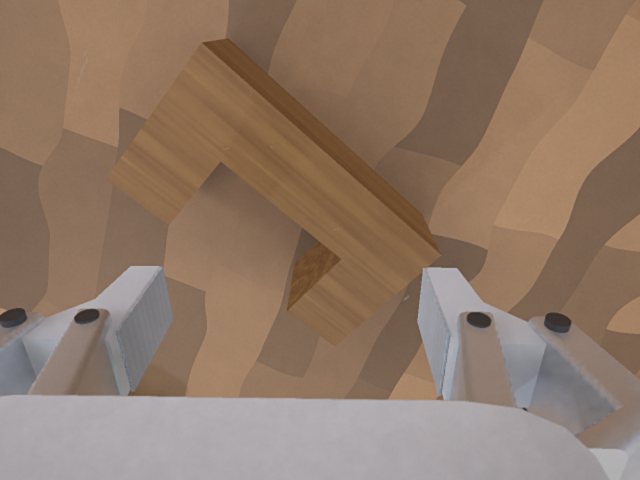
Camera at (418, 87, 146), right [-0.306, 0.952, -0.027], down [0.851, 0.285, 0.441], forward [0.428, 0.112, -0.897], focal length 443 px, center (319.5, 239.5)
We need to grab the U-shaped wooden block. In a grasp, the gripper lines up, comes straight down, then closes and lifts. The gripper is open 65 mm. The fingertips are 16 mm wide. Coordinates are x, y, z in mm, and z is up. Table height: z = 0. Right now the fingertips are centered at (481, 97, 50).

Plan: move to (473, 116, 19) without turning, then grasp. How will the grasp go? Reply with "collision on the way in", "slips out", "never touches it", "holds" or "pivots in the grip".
holds

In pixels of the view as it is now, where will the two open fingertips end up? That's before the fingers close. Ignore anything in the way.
(263, 234) and (468, 235)

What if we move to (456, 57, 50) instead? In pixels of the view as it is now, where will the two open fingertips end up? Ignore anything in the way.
(8, 157) and (295, 156)

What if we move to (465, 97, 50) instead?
(179, 239) and (447, 240)

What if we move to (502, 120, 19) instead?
(254, 310) and (441, 312)

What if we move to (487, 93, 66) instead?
(122, 344) and (403, 347)
